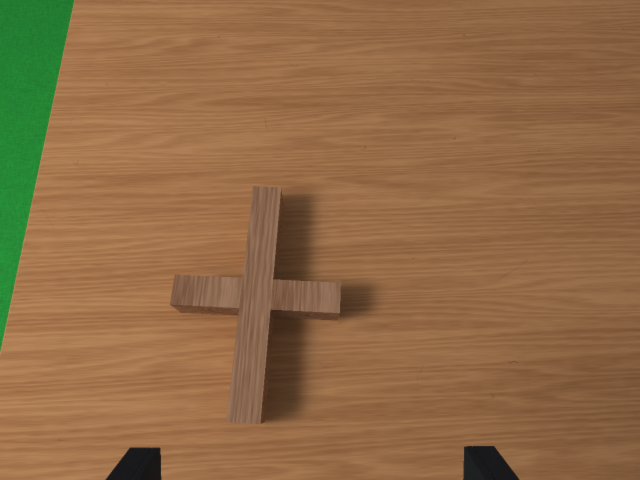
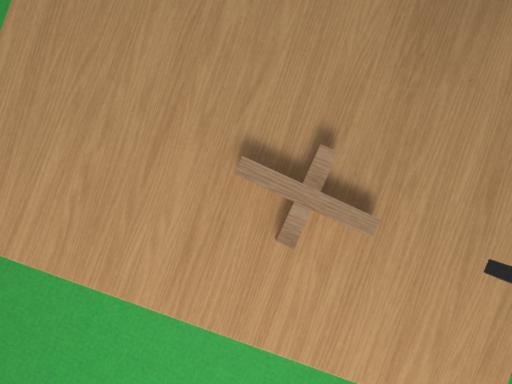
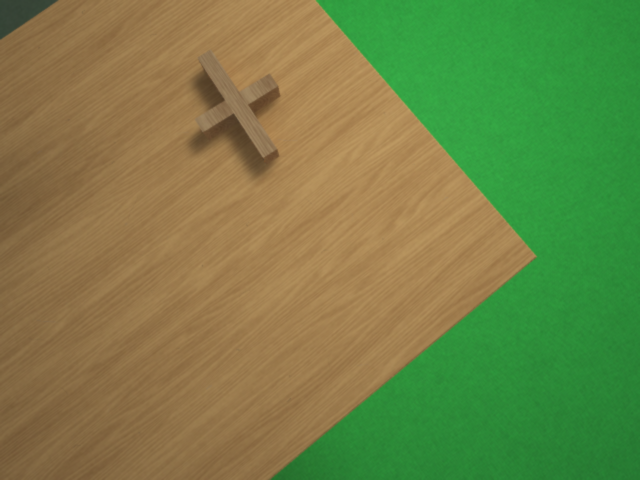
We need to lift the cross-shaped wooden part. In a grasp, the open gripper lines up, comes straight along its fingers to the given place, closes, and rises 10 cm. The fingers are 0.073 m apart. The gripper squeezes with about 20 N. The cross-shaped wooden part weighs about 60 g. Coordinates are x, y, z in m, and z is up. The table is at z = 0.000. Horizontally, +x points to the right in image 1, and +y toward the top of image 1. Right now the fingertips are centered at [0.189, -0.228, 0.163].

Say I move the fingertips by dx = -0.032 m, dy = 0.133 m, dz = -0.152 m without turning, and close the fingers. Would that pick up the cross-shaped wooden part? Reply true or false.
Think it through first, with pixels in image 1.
Open fingertips: [212, 221] and [321, 221]
Their height above the table: 0.011 m
Way in: clear.
The fingers overlap it by 0.018 m from their tips.
Width at the pads: 0.019 m
Once gripped, the pads press on it head-on.
Weight: about 60 g
Center of mass: [258, 298]
The pads can hold that.
Answer: true

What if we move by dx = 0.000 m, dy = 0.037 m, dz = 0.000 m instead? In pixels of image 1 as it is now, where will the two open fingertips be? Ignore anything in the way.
[179, 325] and [446, 325]

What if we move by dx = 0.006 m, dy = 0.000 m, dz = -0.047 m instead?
[223, 459] and [436, 458]

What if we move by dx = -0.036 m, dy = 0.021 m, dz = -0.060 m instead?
[125, 393] and [314, 393]
